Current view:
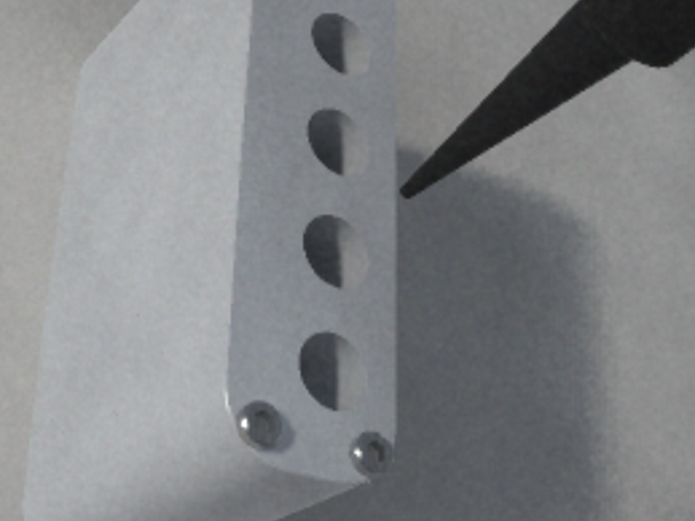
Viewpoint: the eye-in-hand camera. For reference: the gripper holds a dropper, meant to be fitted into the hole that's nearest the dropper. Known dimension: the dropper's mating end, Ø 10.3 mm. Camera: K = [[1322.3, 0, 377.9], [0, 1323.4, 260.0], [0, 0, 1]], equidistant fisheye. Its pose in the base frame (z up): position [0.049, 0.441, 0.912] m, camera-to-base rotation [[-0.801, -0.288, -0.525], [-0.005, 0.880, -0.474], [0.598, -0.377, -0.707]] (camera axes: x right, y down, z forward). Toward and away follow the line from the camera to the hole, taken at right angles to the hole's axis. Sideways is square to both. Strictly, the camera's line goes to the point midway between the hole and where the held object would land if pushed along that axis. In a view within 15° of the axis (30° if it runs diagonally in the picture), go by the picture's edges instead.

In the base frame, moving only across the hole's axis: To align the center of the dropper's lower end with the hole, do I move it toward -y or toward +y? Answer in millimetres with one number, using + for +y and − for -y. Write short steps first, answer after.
Move toward the bottom of the picture ≈ 1.5 mm, along [-0.70, 0.72, 0.00]
Move away from the viewer ≈ 4.4 mm, along [-0.72, -0.70, 0.00]
y: 1.5 × 0.72 + 4.4 × -0.7 = -2.0 mm
Answer: -2.0
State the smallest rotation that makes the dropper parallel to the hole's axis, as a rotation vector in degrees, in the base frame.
[-1, -5, 0]
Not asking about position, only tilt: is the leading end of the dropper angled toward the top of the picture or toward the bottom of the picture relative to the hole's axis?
down
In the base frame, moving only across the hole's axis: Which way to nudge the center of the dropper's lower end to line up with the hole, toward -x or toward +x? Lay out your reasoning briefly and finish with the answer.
Move toward the bottom of the picture ≈ 1.5 mm, along [-0.70, 0.72, 0.00]
Move away from the viewer ≈ 4.4 mm, along [-0.72, -0.70, 0.00]
x: 1.5 × -0.7 + 4.4 × -0.72 = -4.2 mm
Answer: -x
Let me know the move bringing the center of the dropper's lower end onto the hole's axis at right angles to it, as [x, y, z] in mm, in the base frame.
[-4.2, -2.0, 0.0]
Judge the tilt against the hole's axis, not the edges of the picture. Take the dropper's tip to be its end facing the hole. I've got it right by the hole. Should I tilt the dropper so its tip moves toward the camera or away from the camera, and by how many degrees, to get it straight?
Tip toward the camera, 3°
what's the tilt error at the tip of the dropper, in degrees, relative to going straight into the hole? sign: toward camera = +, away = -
-3°
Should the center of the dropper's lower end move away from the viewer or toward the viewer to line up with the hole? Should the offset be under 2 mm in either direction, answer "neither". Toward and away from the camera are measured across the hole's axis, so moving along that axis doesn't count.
away
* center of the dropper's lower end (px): (406, 192)
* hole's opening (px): (336, 251)
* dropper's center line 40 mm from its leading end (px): (587, 44)
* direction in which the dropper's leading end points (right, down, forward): [-0.53, 0.41, 0.74]
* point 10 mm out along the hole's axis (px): (374, 226)
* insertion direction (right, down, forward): [-0.60, 0.38, 0.71]
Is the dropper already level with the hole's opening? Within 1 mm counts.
no
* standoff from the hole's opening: 23.0 mm
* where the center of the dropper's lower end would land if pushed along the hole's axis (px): (313, 254)
